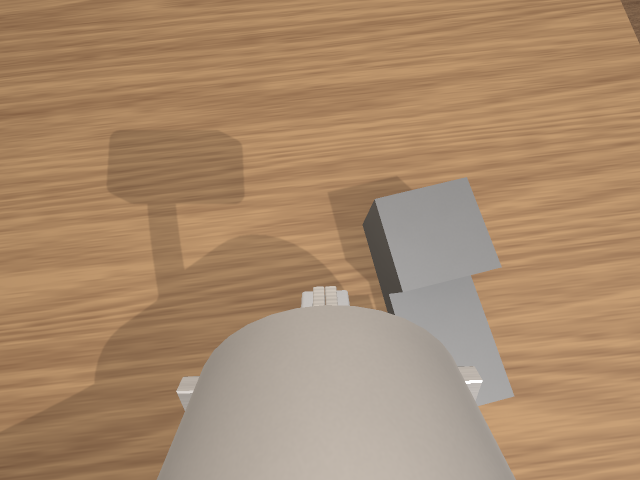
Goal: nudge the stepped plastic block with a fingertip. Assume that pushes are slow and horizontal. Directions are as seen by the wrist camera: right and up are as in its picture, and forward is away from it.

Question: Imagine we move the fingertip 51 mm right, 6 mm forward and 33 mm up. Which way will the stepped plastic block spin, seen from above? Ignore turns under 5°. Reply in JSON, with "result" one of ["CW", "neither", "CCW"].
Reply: {"result": "CW"}
